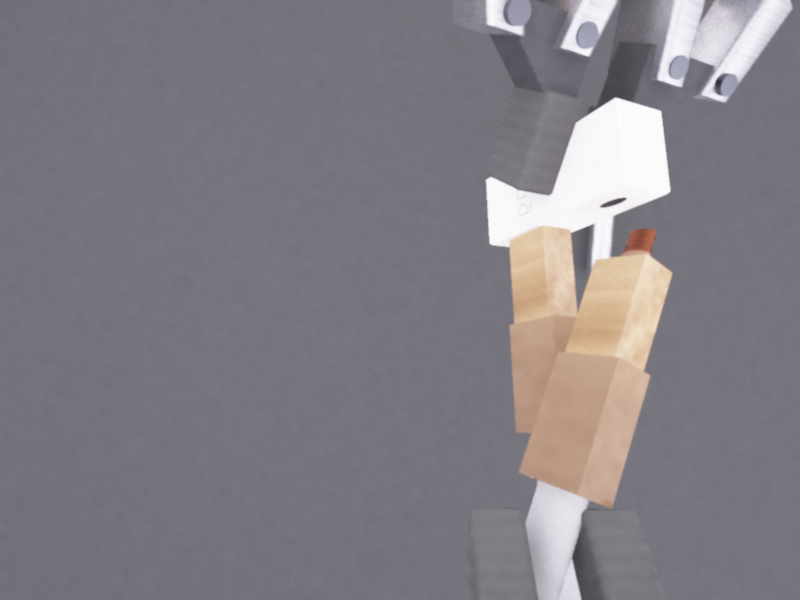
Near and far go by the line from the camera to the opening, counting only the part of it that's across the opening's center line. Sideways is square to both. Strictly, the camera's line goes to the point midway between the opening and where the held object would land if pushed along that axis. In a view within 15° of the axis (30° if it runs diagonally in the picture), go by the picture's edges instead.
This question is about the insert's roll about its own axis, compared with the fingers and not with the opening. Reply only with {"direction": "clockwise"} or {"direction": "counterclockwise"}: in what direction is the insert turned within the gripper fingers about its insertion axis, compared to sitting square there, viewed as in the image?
{"direction": "clockwise"}

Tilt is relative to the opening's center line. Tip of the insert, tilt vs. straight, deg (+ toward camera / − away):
-11.7°

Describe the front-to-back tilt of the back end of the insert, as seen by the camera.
Leaning toward the camera

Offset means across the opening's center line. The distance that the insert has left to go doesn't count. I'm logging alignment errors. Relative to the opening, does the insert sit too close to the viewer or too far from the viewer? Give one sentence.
It sits too far from the viewer.

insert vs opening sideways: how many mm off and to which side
4.7 mm, right

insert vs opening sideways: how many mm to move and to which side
4.7 mm, left

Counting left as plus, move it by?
4.7 mm

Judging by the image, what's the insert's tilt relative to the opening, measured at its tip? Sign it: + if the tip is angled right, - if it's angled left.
19.8°

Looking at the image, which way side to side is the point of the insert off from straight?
Right

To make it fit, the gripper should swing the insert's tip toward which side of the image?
Left
